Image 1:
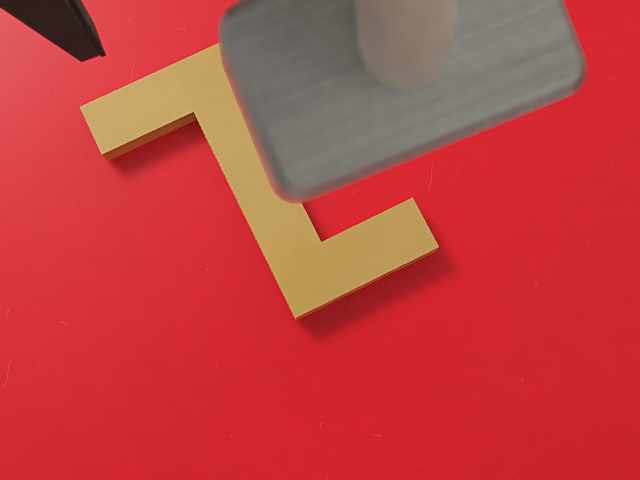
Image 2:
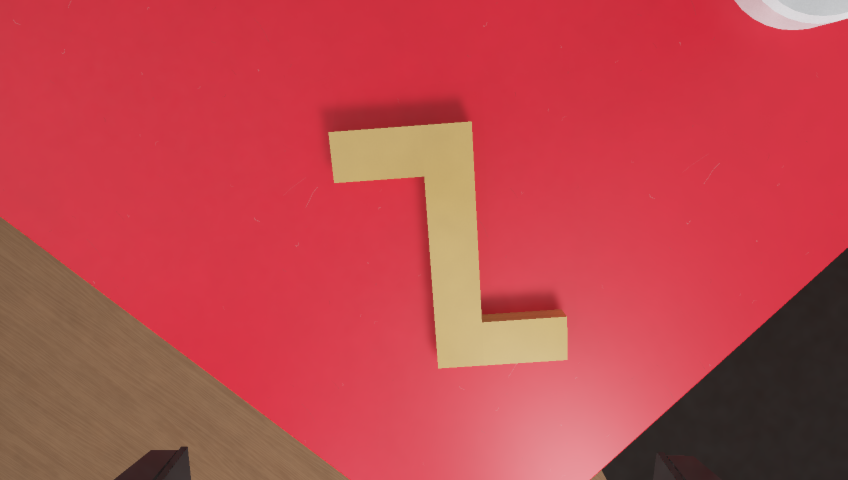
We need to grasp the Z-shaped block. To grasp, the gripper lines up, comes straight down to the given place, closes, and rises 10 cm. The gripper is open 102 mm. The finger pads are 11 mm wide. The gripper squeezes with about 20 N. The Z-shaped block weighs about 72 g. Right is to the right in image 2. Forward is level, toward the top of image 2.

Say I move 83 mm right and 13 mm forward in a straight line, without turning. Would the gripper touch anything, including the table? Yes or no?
No
